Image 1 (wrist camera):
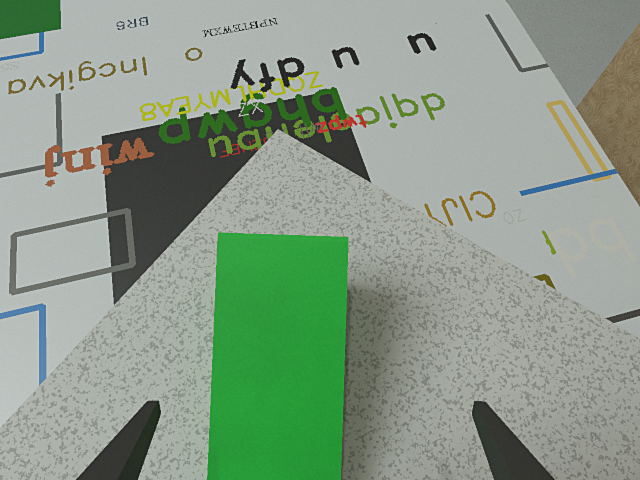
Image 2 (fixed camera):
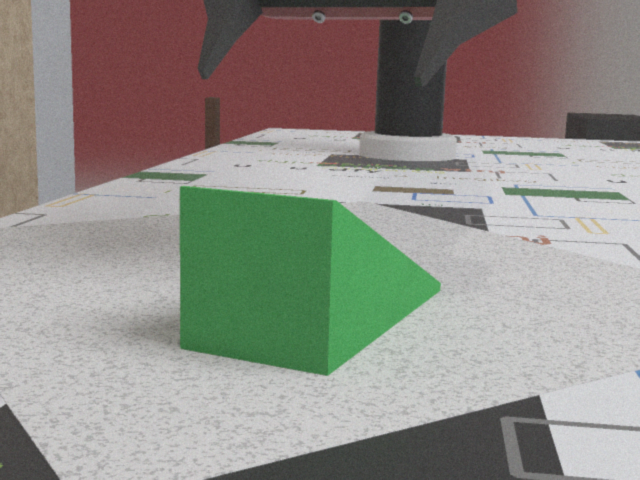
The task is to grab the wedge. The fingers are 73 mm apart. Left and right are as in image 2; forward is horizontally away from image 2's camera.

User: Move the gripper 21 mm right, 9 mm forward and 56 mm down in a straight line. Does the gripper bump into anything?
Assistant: No
